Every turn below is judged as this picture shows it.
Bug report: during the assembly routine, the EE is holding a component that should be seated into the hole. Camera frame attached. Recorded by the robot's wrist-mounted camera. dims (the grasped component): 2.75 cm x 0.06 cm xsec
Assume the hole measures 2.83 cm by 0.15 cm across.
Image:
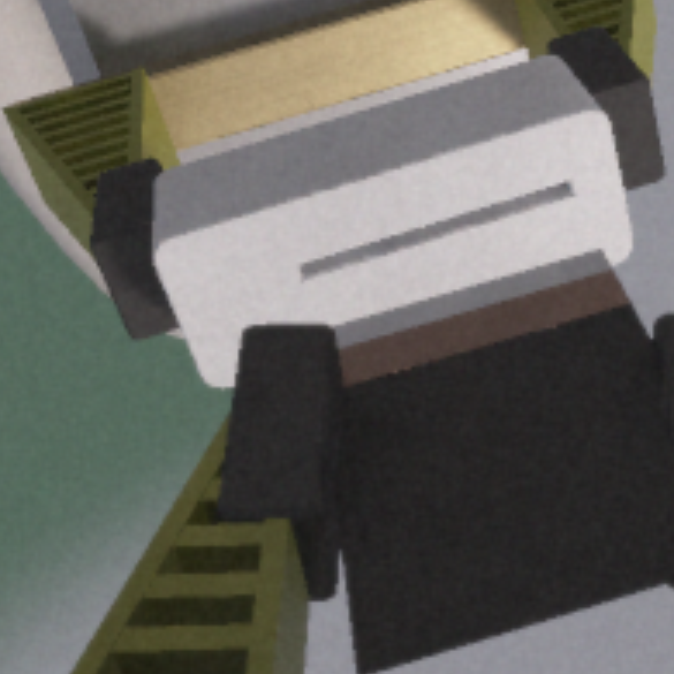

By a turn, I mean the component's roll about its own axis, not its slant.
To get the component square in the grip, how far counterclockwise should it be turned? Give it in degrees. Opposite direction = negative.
-11
